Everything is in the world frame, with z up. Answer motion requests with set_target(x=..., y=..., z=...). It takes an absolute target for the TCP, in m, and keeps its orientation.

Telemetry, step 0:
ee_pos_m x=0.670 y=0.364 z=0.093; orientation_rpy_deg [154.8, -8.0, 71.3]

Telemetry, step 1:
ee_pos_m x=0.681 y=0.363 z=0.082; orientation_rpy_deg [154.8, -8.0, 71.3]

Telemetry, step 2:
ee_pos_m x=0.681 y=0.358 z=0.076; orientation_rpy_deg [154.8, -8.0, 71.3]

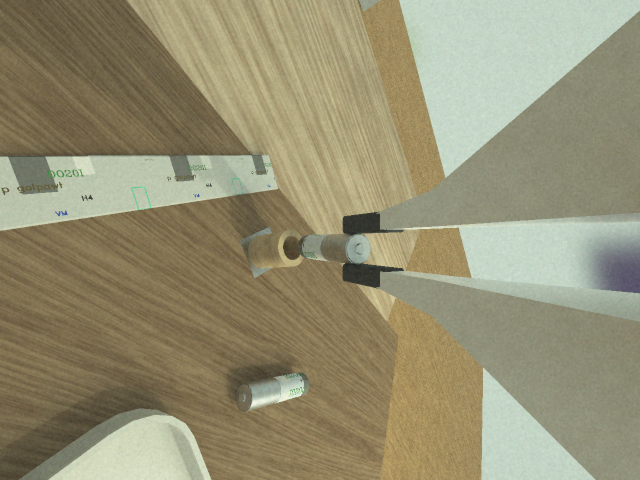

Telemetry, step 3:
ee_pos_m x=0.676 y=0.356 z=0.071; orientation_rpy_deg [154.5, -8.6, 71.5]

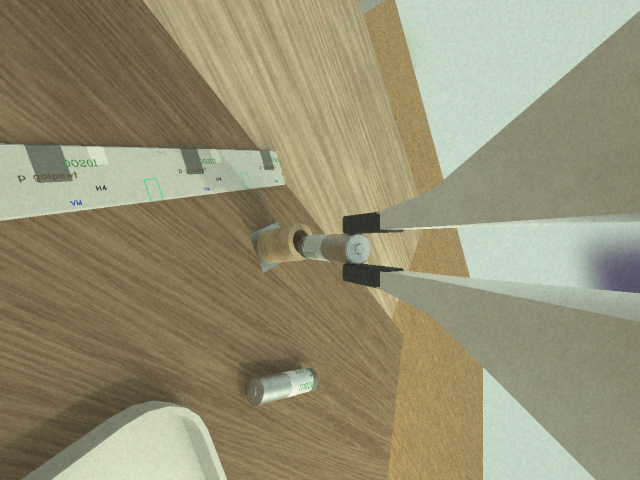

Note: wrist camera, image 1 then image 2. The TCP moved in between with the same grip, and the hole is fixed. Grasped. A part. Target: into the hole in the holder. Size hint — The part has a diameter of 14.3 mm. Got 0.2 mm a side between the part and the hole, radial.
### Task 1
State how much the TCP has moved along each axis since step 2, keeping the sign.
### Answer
x=-0.005 y=-0.002 z=-0.005
